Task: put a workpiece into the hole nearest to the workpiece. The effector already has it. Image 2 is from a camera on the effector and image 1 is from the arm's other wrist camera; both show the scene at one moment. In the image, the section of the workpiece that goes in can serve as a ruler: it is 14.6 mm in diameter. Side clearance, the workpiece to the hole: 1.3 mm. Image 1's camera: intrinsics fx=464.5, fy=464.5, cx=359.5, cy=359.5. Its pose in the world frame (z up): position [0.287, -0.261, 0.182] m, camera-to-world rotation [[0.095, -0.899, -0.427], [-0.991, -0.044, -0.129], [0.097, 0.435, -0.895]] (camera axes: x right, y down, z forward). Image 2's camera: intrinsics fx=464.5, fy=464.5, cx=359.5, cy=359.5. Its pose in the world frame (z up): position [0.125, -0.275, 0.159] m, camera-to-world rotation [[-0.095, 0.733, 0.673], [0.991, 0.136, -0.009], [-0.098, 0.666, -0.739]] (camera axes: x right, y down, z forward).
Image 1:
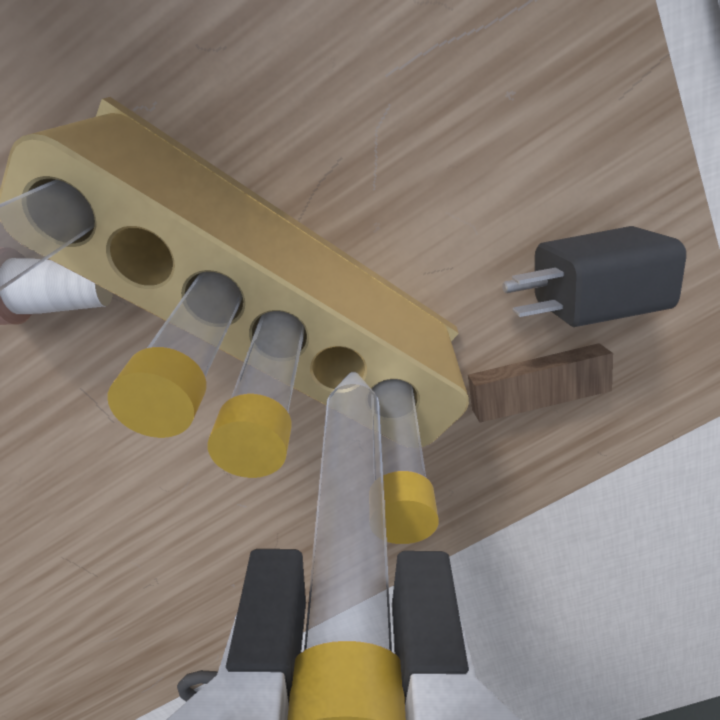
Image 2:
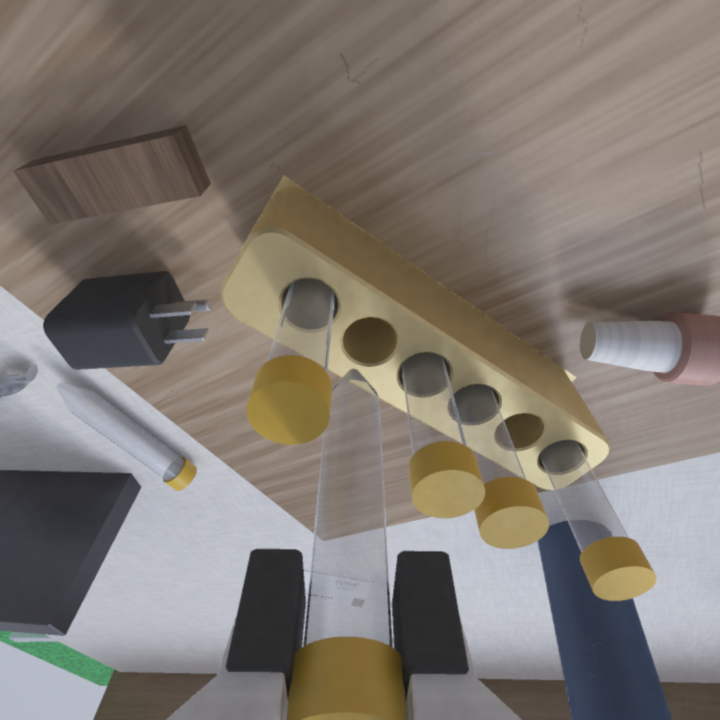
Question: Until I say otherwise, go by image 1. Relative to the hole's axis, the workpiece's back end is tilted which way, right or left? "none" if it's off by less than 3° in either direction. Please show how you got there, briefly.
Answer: Tip at (353,377)
50 mm back along its center line: (350,515)
If it were straight, that would be at (350,515)
The difference has a component of 0.0 px right
At about 4.69 px/mm, that's 0.0 / 4.69 = 0.0 mm
Its back end leans asin(0.0 / 50) = 0° that way
Answer: none
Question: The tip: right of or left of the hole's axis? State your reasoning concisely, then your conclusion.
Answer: Tip at (353,377), hole at (338,370)
Gap along the axis ≈ 10.3 mm
Pushed straight in, it lands at (353,358)
Its miss has a component of 14.8 px right
Scale that way ≈ 3.09 px/mm
Offset = 14.8 / 3.09 = 4.8 mm
Answer: right
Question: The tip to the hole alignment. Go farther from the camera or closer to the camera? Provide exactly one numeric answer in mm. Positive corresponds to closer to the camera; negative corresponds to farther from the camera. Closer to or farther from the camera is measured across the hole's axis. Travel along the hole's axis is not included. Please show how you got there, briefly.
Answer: Image 1: tip at (353,377), hole at (338,370)
Image 2: tip at (353,373), hole at (369,342)
Let g be the gap along the axis, d the offset away from image 1's camera, and s the offset to the right in image 1
s ≈ 4.8 mm
In image 1 it looks 1.9 mm out along the axis: 0.58 g + 0.82 d - 0.02 s = 1.9
In image 2 it looks 9.2 mm out along the axis: 0.53 g - 0.85 d - 0.08 s = 9.2
Solving: g = 10.3 mm, d = -4.9 mm
Answer: -4.9
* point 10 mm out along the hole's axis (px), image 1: (337,388)
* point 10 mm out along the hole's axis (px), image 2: (370,360)
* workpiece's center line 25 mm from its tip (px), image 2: (352,430)
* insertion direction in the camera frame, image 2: [0.00, -0.56, 0.83]
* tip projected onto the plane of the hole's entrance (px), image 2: (354,354)
